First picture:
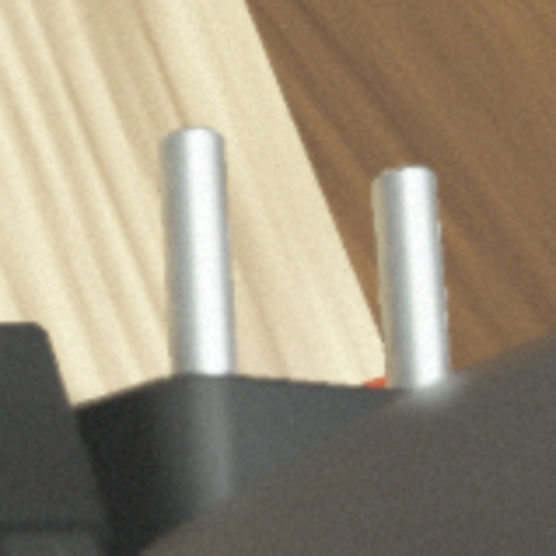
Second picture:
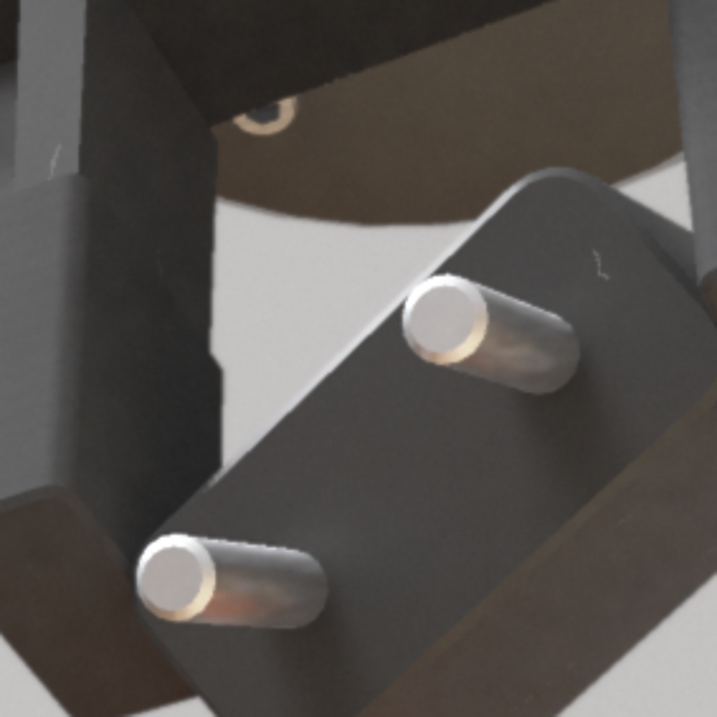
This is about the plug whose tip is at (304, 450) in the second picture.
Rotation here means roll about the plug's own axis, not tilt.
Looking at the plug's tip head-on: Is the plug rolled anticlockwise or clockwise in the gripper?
anticlockwise

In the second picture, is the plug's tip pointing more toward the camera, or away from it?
toward

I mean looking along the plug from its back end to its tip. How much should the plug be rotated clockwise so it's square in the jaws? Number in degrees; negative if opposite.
-26

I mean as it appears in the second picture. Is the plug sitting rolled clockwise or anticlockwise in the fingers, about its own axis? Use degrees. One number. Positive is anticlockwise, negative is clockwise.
26
